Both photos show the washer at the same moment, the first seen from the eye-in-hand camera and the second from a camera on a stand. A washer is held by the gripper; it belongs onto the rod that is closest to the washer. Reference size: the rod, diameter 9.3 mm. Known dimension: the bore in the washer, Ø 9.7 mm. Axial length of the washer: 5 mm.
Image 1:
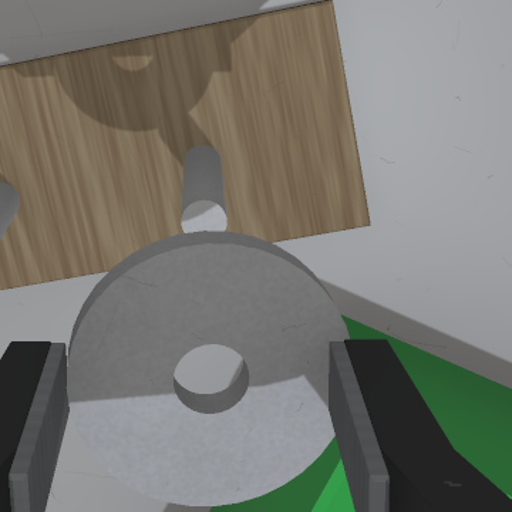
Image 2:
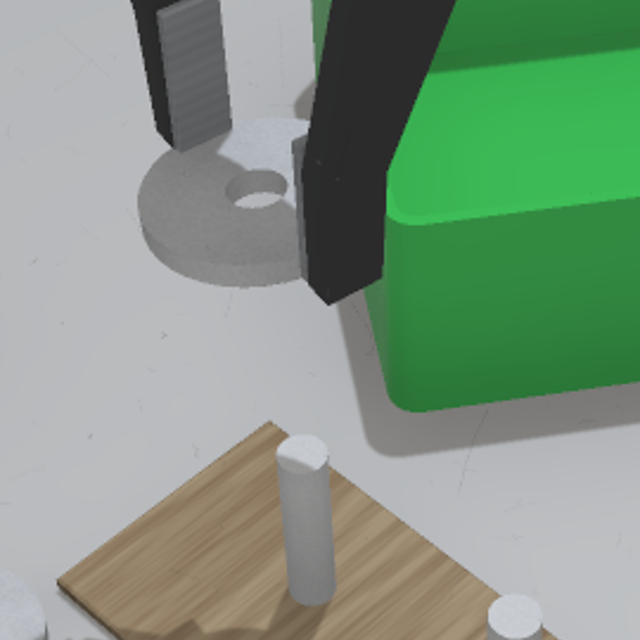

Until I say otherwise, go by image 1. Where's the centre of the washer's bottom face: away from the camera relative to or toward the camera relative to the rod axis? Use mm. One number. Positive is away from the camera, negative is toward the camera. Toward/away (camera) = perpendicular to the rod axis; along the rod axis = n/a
-4
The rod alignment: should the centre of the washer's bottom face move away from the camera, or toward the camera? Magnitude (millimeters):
Away, 4 mm
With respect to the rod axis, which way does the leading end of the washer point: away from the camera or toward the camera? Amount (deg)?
0°
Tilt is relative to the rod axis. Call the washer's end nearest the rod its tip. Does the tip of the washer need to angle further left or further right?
Further right
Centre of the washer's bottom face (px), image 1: (206, 360)
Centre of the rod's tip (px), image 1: (204, 221)
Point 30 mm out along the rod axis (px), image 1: (205, 286)
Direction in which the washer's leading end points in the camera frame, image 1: [-0.05, -0.20, 0.98]
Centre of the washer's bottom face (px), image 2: (260, 211)
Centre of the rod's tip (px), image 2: (302, 454)
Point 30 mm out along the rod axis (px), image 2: (292, 338)
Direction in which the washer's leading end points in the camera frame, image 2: [0.07, 0.69, 0.72]
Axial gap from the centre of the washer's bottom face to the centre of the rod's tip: 61 mm
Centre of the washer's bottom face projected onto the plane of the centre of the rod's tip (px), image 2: (283, 464)
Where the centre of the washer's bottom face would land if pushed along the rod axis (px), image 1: (203, 202)
